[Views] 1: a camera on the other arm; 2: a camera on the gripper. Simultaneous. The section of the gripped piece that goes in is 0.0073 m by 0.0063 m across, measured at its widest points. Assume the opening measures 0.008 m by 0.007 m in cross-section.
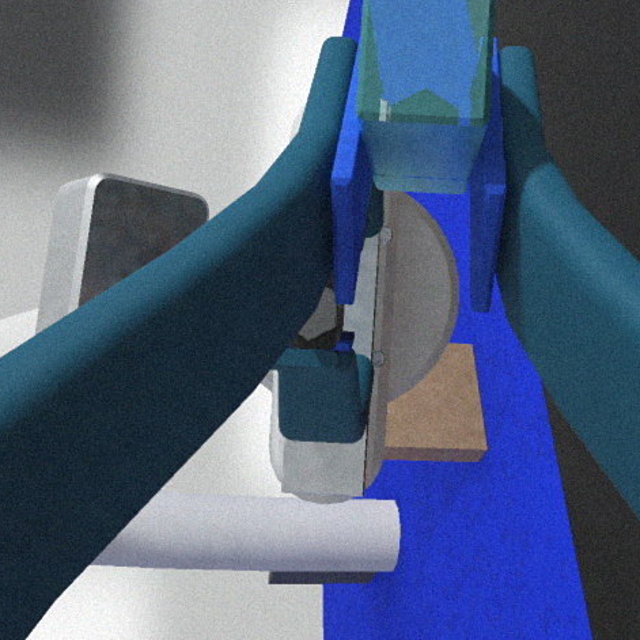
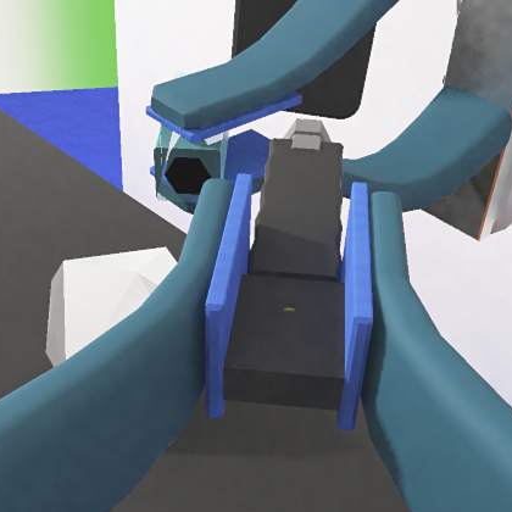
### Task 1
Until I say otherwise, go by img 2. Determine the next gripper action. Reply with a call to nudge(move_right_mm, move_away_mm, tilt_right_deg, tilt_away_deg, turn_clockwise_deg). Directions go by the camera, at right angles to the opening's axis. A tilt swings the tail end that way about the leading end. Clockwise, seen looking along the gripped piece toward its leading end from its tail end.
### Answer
nudge(-18.4, 13.4, 4, 3, 0)
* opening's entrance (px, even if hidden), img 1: (423, 142)
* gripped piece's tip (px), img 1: (310, 310)
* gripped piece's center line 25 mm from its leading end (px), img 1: (322, 304)
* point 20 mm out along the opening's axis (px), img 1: (422, 176)
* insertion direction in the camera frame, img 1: [0.00, -0.11, -0.99]
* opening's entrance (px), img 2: (187, 176)
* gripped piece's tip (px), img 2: (307, 138)
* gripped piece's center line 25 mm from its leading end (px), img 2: (299, 221)
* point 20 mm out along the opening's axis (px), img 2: (174, 243)
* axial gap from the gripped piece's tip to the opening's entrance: 8.8 mm
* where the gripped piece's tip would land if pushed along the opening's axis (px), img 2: (306, 112)
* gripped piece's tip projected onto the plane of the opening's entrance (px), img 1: (300, 307)
